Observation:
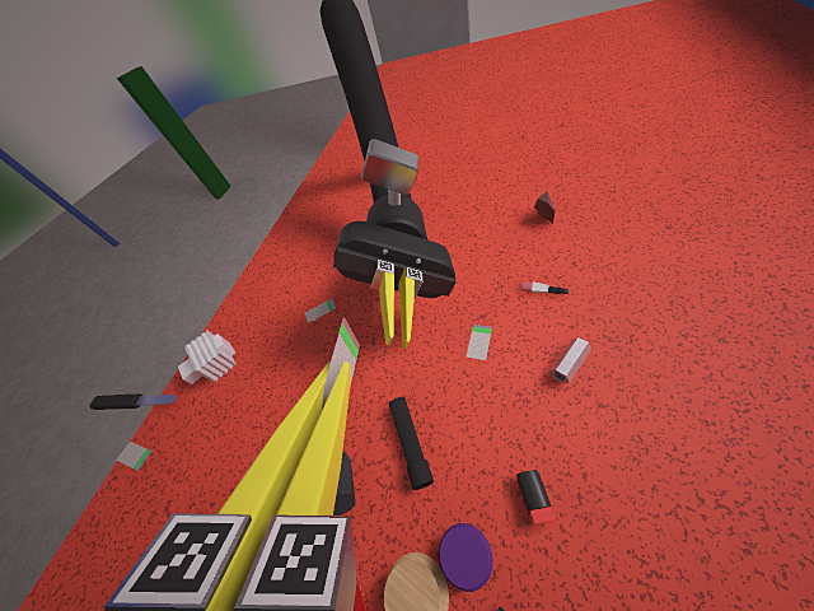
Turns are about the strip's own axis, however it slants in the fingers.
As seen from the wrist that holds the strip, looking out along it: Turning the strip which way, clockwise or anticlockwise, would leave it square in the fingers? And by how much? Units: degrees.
13 degrees clockwise
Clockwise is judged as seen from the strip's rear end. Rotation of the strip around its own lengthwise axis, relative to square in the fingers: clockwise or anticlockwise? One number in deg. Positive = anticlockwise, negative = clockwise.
13
